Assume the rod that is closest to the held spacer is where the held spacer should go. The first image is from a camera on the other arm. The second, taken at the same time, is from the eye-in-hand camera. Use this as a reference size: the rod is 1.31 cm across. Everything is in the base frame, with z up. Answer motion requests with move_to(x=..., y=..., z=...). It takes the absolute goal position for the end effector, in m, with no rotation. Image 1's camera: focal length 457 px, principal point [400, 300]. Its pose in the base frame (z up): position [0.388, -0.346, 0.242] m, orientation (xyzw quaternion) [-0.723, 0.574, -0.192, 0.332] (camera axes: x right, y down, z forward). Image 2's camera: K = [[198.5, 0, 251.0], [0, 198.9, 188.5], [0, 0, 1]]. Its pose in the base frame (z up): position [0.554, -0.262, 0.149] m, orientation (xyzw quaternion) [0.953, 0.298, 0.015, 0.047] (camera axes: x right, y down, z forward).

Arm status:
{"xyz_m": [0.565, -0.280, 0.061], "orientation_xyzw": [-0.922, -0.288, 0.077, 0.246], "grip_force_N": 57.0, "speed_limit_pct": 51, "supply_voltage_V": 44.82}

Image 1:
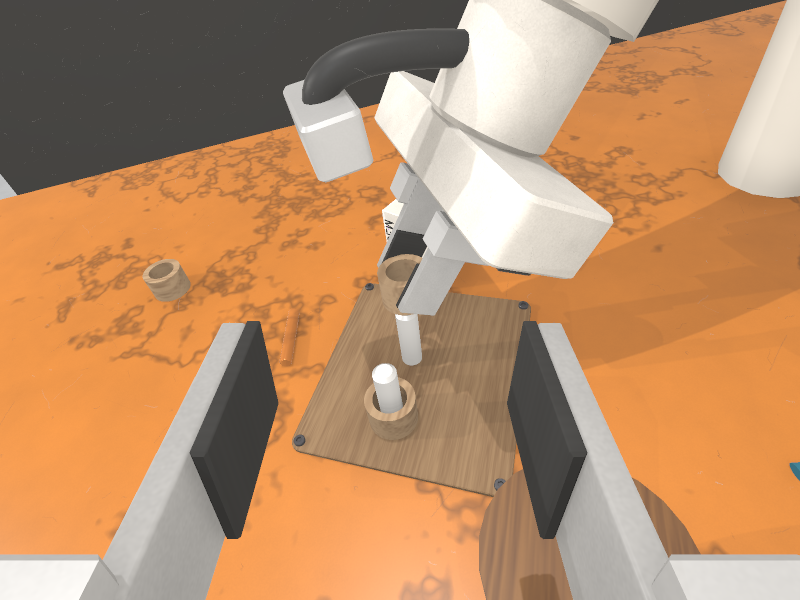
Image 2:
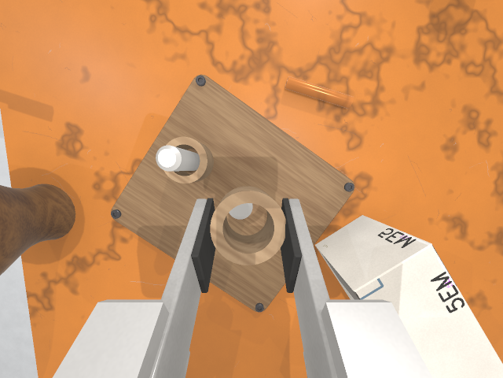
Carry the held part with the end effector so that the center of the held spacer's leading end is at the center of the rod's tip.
move_to(x=0.560, y=-0.280, z=0.056)
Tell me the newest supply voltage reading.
44.82 V
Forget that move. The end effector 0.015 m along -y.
move_to(x=0.565, y=-0.295, z=0.061)
